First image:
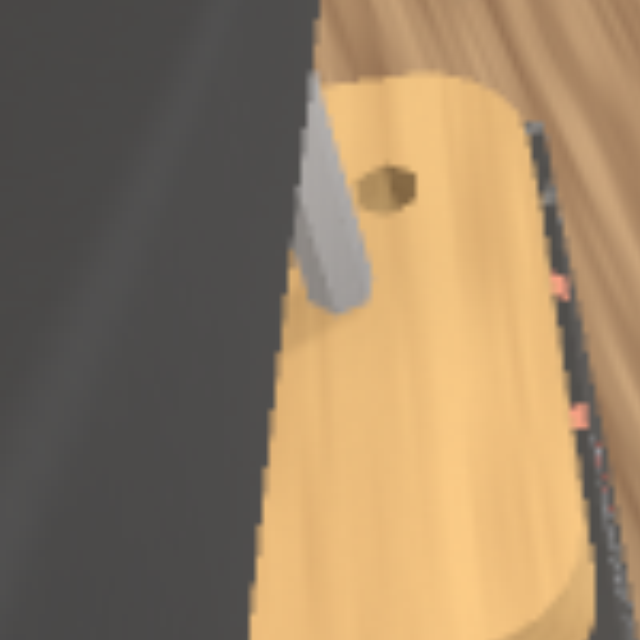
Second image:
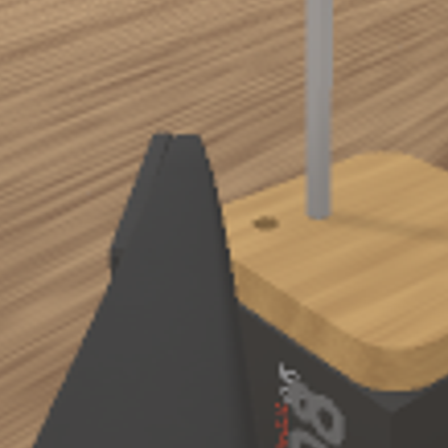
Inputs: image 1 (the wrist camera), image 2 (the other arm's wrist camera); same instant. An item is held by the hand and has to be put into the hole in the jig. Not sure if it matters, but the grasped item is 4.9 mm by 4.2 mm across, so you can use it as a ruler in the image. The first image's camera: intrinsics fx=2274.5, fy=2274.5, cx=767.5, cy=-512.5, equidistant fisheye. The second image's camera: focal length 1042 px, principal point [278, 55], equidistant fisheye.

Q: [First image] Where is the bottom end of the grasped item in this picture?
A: [342, 291]
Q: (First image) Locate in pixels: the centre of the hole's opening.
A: [385, 189]
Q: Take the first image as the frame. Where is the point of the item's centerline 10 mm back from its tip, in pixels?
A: [313, 197]
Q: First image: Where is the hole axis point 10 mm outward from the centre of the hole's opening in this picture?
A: [361, 94]
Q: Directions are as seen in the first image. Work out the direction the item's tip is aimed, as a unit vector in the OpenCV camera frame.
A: [0.07, 0.86, 0.51]
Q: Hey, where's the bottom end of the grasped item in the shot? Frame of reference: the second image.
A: [318, 214]
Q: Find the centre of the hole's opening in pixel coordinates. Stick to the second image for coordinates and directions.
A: [266, 223]
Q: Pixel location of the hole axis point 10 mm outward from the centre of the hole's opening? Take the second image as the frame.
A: [264, 174]
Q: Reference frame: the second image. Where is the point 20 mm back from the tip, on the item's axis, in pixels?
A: [319, 113]
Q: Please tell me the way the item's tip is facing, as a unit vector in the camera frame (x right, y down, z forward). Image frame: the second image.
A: [0.01, 0.94, 0.34]
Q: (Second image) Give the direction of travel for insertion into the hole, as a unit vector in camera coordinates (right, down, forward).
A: [0.02, 0.94, 0.34]
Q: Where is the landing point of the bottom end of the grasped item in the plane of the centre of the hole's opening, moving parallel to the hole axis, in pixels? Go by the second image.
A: [318, 215]
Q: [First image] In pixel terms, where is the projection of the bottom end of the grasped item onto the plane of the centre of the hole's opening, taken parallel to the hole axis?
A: [342, 292]
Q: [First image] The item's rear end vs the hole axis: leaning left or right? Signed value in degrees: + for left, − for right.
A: 0.2
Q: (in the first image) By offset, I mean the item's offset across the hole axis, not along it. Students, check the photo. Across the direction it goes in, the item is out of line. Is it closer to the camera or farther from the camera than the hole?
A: Closer
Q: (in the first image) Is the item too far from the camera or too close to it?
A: Too close to the camera, by 8.6 mm.
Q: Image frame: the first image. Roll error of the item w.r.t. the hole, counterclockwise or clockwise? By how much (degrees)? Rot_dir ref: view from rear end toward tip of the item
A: Can't tell exactly from this view: probably between 23.0° clockwise and 8.0° counterclockwise. A closer look or another angle would help.
